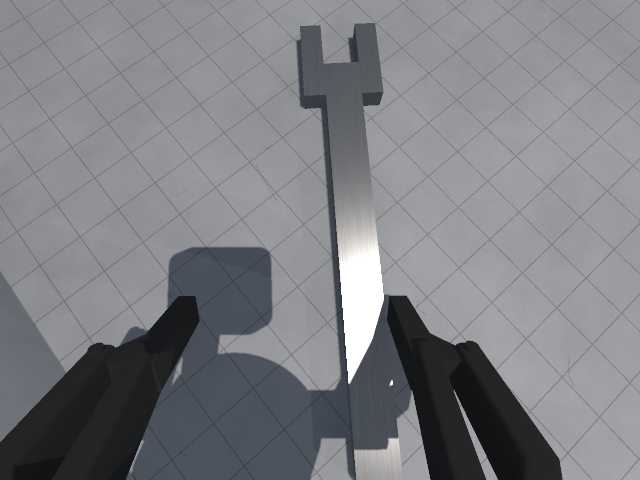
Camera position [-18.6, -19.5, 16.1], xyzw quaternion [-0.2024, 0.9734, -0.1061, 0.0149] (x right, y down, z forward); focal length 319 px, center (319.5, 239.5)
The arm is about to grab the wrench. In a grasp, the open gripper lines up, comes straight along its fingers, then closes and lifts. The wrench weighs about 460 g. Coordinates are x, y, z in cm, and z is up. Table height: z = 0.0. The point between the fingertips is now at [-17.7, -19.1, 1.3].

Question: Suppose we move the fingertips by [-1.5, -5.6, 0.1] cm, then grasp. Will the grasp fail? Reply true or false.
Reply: false
